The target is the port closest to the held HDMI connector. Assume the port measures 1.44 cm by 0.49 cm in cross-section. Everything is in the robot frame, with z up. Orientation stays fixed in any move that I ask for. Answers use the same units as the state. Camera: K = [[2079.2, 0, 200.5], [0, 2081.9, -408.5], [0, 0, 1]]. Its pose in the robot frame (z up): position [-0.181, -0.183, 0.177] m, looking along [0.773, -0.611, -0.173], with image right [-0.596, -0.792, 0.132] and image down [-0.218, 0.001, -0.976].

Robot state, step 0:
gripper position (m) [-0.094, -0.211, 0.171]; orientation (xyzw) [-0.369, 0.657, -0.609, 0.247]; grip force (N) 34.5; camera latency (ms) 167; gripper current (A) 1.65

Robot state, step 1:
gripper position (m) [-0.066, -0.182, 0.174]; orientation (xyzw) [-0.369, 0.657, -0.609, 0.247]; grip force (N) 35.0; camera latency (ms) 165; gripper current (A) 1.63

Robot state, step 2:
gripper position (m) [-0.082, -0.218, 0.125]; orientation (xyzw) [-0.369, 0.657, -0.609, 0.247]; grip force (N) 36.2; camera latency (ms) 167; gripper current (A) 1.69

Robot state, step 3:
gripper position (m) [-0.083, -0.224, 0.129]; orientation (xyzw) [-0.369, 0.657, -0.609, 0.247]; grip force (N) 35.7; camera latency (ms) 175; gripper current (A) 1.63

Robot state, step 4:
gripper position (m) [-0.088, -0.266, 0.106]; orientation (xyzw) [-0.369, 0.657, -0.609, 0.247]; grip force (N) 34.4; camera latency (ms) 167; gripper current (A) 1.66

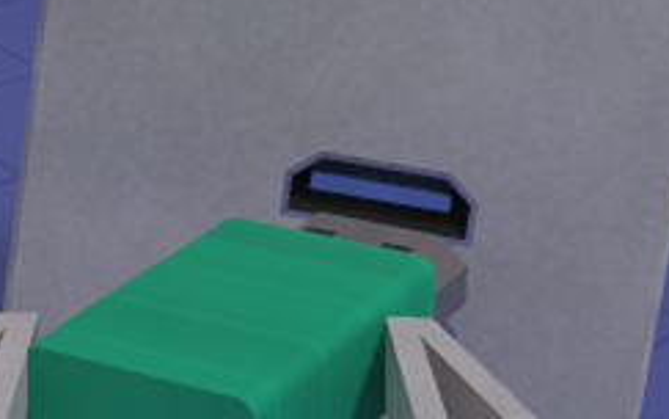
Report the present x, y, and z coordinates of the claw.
[-0.088, -0.266, 0.106]

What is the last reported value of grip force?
34.4 N
